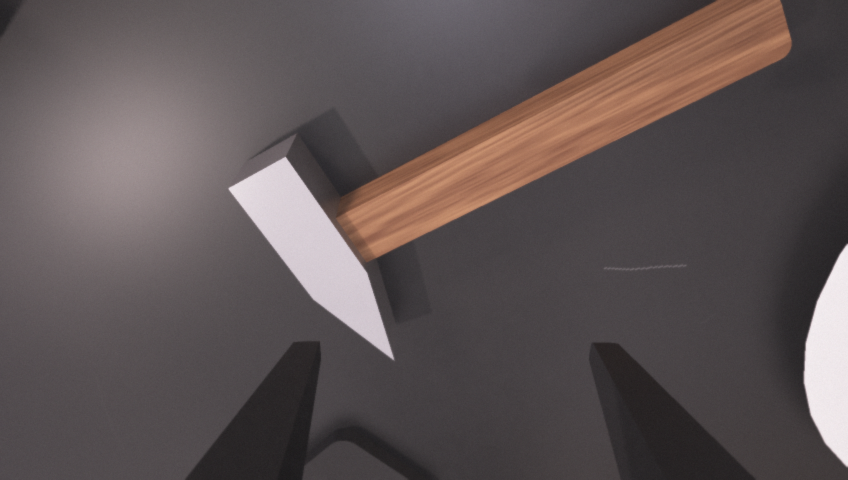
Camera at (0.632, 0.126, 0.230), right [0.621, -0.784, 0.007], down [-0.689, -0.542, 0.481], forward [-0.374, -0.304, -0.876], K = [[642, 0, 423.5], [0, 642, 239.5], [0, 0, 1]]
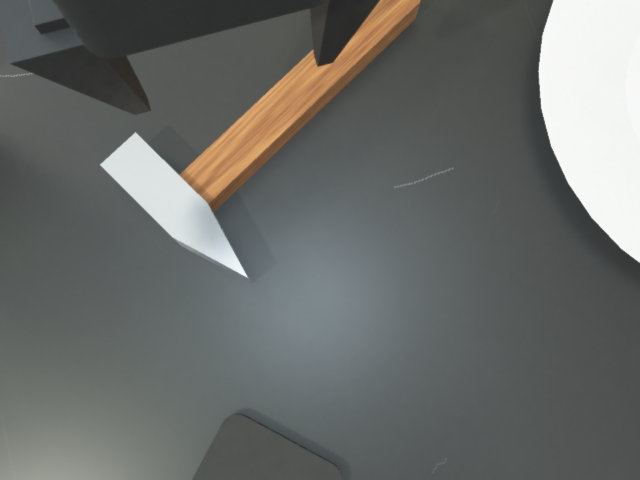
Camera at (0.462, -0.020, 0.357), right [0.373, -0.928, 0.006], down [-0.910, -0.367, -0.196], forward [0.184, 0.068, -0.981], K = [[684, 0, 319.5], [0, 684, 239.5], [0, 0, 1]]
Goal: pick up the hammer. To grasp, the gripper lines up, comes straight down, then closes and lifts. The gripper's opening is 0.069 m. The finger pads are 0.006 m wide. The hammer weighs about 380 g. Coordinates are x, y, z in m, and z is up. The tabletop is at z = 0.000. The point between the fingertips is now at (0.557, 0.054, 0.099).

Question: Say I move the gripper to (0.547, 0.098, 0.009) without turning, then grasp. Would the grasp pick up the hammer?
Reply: No.

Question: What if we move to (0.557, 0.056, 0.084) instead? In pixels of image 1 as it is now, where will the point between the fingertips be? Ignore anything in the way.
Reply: (447, 310)

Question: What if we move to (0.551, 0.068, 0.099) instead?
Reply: (399, 335)

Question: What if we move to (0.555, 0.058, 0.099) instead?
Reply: (440, 347)

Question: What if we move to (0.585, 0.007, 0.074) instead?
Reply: (635, 313)

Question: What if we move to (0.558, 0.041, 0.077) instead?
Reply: (487, 320)

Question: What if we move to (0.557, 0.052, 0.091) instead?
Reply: (461, 334)

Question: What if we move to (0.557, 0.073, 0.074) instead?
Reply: (399, 258)
